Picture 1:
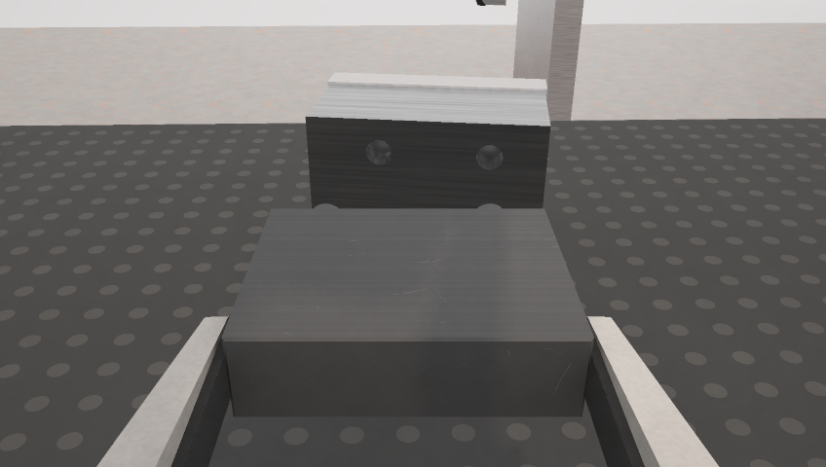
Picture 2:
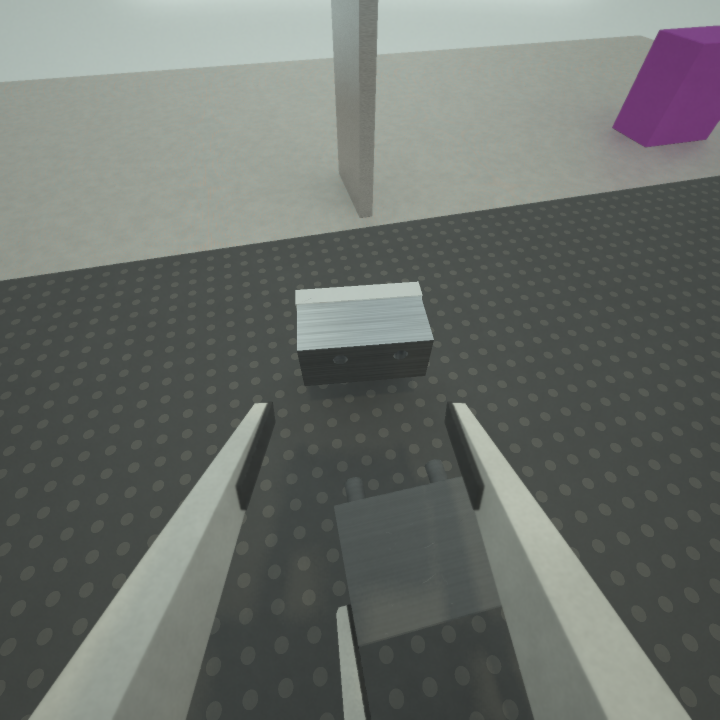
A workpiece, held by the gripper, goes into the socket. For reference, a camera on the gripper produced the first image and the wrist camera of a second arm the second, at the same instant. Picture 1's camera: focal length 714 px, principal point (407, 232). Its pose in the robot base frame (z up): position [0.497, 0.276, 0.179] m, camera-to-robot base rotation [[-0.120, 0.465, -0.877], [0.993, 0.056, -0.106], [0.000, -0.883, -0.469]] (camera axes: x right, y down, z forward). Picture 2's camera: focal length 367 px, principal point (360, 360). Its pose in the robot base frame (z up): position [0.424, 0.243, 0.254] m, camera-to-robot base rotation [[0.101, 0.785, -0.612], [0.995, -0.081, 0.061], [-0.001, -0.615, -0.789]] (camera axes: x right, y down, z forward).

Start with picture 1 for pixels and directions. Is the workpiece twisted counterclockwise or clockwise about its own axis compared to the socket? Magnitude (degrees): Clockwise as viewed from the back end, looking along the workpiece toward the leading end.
0 degrees
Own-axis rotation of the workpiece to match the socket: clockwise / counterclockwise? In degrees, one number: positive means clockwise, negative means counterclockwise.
0
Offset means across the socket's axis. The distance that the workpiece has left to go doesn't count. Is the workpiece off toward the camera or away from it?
toward
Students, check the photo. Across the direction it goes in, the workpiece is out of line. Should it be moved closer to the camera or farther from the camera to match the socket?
Farther
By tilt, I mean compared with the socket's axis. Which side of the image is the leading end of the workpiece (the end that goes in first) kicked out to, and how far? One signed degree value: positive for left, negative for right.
7°
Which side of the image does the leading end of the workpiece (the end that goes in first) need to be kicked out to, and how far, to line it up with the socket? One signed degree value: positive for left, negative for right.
-7°
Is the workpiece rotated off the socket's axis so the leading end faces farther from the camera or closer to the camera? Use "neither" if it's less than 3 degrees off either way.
neither
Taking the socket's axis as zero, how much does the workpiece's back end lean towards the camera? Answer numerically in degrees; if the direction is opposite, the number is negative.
1
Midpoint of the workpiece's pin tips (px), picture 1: (407, 218)
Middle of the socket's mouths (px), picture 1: (433, 155)
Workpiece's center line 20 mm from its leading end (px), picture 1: (407, 270)
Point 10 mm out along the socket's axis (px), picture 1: (430, 168)
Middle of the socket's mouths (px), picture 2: (370, 357)
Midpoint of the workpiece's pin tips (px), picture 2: (393, 471)
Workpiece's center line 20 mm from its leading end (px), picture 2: (408, 525)
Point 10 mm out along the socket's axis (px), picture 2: (372, 372)
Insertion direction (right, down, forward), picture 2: [-0.10, -0.78, 0.61]
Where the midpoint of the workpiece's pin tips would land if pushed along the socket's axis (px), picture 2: (372, 340)
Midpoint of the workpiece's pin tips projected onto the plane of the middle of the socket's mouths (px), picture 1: (436, 111)
